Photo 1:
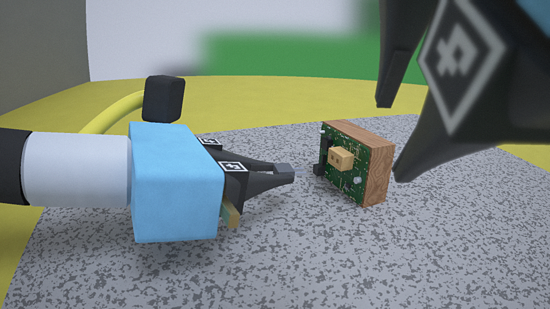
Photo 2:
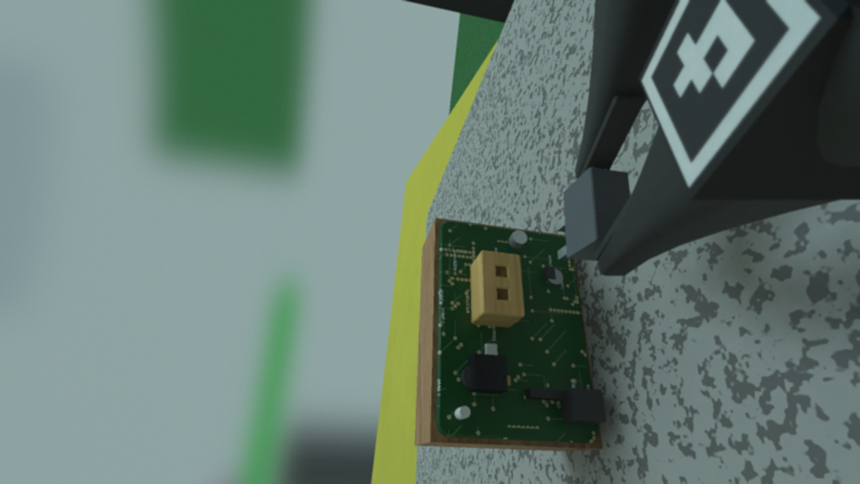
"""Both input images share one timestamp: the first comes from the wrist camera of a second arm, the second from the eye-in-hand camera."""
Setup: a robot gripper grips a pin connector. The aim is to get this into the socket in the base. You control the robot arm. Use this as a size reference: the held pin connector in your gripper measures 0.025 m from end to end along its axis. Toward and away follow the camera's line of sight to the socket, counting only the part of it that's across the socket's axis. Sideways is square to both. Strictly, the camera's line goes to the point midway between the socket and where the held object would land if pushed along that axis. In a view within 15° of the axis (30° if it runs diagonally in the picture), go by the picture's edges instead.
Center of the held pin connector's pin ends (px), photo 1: (304, 171)
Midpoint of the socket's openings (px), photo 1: (334, 159)
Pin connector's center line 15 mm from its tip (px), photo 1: (287, 172)
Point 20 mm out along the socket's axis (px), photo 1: (314, 162)
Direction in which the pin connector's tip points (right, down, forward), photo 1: [0.97, -0.03, 0.25]
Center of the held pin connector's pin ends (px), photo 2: (561, 241)
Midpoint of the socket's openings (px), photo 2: (502, 282)
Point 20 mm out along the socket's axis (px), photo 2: (527, 255)
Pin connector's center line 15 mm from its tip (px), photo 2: (590, 220)
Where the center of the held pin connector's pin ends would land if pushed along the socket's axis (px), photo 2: (519, 281)
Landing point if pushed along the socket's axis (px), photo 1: (334, 165)
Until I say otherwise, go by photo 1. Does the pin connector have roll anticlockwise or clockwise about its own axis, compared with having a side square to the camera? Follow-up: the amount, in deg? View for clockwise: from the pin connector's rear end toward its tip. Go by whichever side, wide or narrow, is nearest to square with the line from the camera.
Can't tell exactly from this view: probably between 44° clockwise and 7° clockwise. I'd look again from closer, or from another side.
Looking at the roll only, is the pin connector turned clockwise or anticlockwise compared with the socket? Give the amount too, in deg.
0°
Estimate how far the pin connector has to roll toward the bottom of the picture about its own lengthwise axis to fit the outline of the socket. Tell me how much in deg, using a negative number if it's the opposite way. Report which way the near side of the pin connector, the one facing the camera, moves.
0
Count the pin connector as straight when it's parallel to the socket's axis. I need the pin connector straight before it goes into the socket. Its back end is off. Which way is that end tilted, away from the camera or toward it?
Away from the camera.
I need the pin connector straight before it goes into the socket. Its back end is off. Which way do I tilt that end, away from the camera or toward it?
Toward the camera.
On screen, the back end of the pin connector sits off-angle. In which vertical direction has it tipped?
Up
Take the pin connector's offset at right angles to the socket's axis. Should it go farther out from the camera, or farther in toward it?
Farther in toward the camera, 2 mm.
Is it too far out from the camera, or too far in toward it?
Too far out from the camera, 2 mm.
